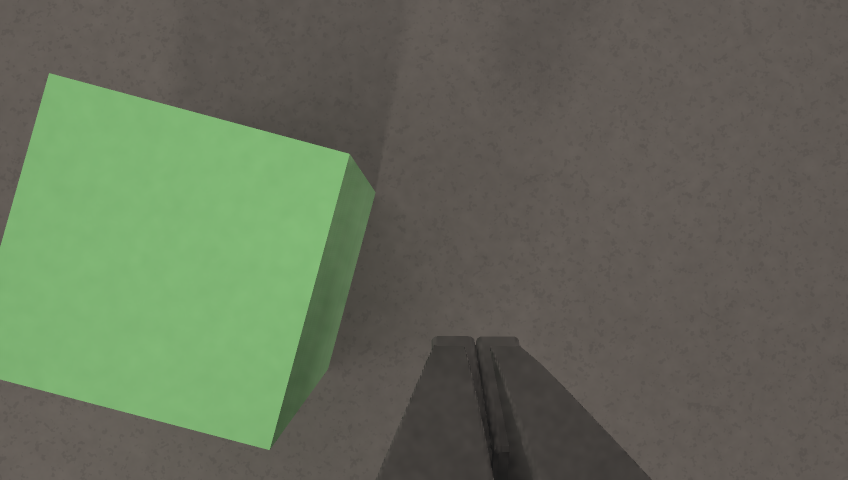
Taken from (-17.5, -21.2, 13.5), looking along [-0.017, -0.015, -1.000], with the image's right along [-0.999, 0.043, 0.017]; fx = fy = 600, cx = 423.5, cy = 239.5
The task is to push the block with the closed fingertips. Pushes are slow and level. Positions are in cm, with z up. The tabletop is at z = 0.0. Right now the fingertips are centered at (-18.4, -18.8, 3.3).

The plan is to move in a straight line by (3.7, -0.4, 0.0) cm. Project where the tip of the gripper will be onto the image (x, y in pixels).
(250, 371)

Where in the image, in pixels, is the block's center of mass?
(223, 258)

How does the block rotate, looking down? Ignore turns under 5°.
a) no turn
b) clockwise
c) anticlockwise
b
